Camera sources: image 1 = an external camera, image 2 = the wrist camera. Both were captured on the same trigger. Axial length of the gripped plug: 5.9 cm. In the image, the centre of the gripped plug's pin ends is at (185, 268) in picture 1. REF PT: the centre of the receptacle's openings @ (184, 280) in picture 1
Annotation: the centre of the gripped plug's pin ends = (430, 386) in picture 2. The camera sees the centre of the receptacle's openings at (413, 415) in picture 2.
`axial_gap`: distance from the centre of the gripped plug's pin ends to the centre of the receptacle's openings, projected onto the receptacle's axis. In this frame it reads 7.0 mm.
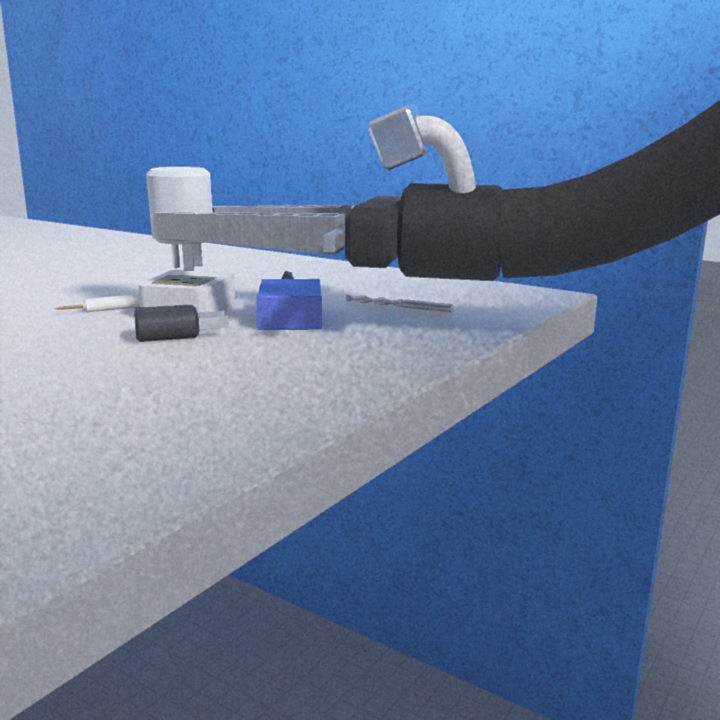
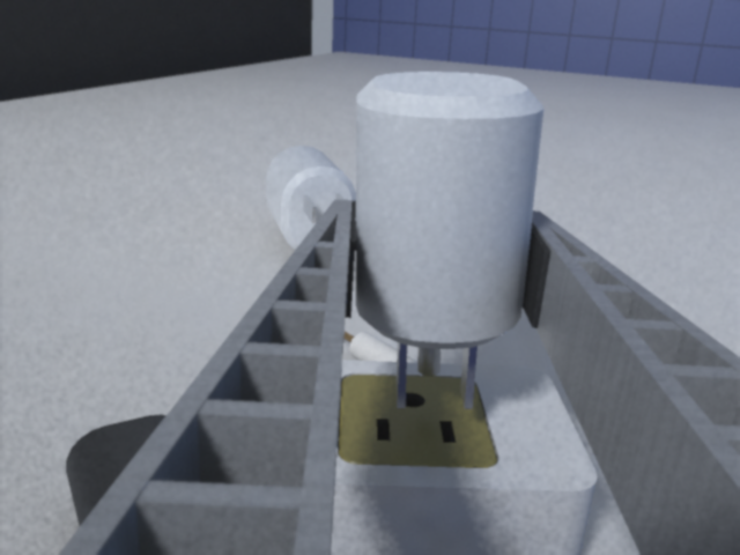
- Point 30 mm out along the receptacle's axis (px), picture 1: (181, 230)
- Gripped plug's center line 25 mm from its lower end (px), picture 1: (182, 227)
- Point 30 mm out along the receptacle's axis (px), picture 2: (425, 279)
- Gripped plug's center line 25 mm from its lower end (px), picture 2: (437, 270)
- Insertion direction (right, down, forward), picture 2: [-0.05, 0.92, 0.39]
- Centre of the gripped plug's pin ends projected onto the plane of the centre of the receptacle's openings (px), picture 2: (428, 416)
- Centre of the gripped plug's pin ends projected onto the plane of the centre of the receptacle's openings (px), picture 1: (186, 279)
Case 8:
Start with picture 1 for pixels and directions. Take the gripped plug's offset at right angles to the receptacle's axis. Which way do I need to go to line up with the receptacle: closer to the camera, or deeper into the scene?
Closer to the camera.
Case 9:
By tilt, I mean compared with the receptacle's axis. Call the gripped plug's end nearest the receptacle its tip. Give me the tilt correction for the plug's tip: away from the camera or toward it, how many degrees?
Toward the camera, 2°
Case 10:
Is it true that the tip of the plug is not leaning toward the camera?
Yes
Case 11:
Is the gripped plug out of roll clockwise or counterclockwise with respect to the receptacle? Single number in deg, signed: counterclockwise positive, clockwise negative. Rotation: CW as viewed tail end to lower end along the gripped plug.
0
